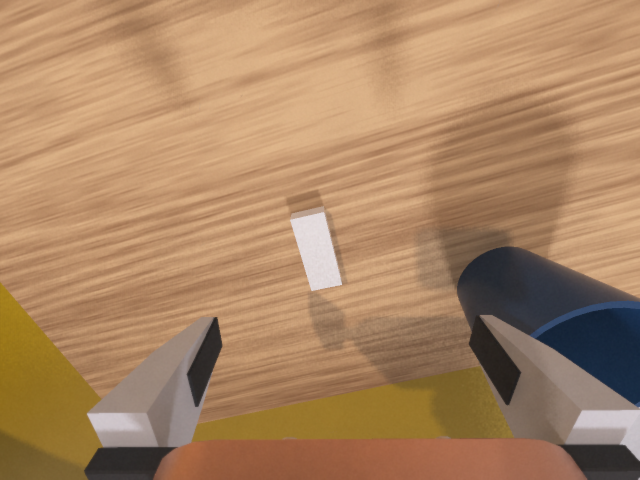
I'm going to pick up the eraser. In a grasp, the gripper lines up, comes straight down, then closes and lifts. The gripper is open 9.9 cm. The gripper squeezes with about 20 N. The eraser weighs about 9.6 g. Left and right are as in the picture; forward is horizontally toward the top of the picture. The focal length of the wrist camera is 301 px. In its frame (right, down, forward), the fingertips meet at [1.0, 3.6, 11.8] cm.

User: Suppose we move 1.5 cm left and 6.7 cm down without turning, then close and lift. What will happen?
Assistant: The fingers miss it, and close on air.

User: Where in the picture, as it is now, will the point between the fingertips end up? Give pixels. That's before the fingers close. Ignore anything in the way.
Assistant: [312, 252]

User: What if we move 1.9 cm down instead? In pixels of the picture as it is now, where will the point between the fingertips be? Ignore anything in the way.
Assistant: [342, 301]

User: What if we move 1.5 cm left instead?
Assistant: [307, 330]

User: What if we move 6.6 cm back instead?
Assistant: [341, 437]

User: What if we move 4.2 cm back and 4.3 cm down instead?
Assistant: [337, 336]

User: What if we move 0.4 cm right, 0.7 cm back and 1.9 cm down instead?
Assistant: [350, 314]

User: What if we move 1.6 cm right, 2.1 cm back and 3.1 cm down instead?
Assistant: [370, 320]

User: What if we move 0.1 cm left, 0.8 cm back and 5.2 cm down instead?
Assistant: [335, 278]

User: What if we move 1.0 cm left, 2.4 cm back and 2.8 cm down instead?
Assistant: [319, 329]
